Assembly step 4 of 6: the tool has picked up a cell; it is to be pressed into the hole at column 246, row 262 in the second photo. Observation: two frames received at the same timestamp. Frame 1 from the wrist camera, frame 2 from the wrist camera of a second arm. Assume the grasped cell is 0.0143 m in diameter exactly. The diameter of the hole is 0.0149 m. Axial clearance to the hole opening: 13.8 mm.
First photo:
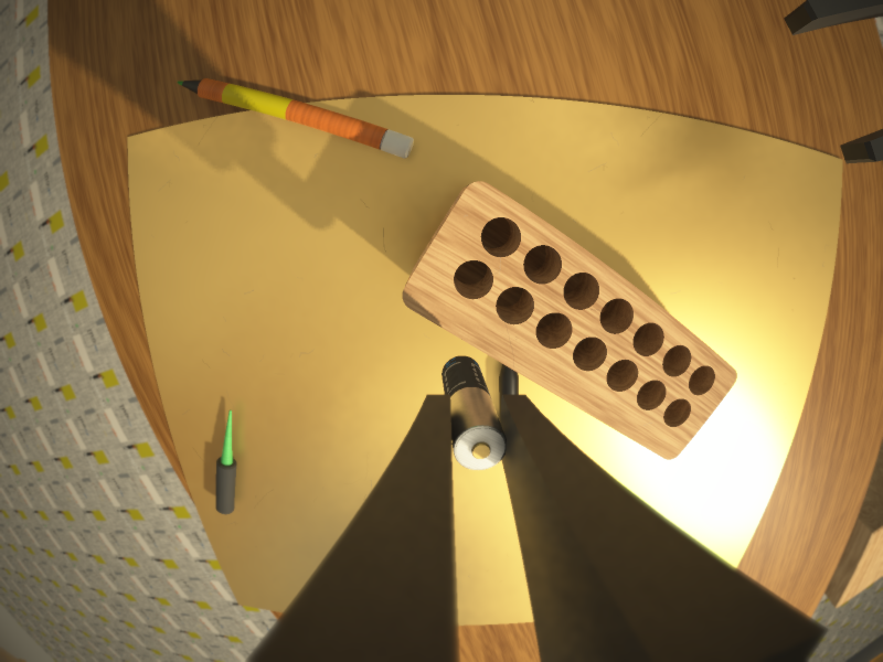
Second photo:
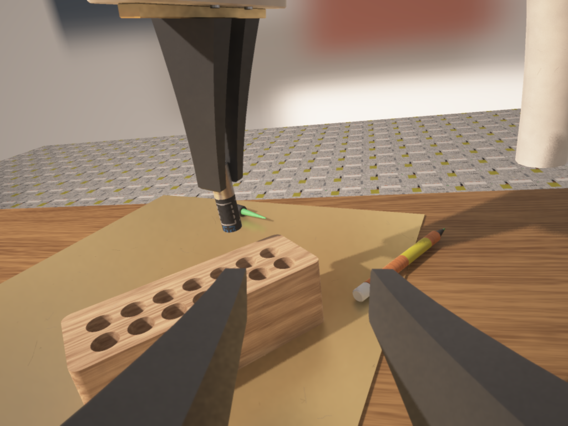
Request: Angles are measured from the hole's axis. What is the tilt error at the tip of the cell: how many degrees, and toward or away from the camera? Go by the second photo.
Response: 3° away from the camera

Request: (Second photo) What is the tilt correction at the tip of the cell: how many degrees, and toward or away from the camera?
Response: 3° toward the camera

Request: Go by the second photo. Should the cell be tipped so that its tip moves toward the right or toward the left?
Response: Its tip should move toward the left.

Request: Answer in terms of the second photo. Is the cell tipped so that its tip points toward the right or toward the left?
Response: Its tip points toward the right.

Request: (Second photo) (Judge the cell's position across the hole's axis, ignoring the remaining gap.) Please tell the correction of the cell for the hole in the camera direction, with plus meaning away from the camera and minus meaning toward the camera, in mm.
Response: -29.7 mm
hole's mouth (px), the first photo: [515, 305]
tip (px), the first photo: [461, 373]
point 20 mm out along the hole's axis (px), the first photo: [523, 320]
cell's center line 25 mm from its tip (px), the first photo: [469, 405]
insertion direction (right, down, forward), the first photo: [0.00, -0.31, 0.95]
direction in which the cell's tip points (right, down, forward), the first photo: [-0.08, -0.31, 0.95]
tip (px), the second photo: [232, 227]
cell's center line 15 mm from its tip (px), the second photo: [228, 209]
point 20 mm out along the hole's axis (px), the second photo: [241, 236]
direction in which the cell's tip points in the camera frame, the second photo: [0.15, 0.88, 0.46]
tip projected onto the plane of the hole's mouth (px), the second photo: [235, 244]
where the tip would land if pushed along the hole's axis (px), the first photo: [460, 359]

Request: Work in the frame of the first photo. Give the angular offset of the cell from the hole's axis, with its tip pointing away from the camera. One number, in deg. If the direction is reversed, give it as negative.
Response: -1
